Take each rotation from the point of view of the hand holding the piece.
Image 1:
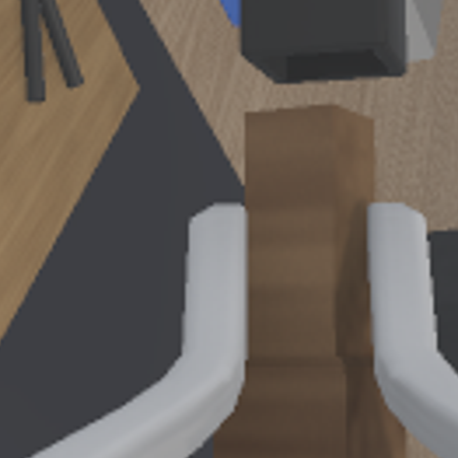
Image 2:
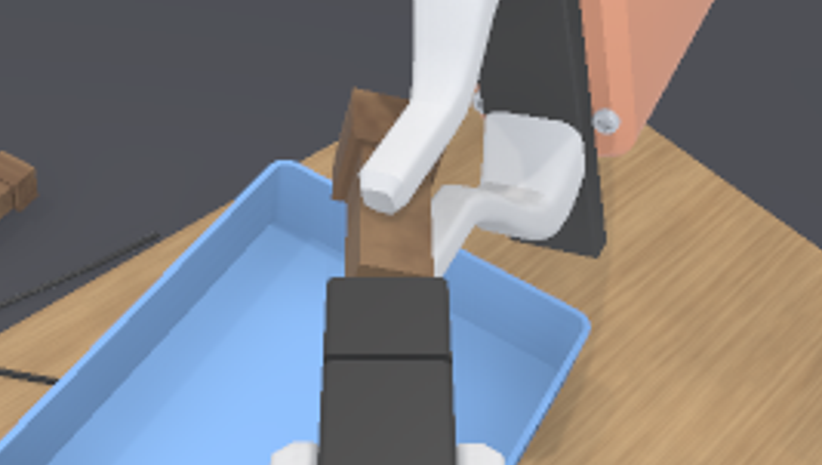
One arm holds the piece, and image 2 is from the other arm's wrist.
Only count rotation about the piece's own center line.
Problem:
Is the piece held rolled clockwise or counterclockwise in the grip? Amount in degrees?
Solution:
Counterclockwise, 27°
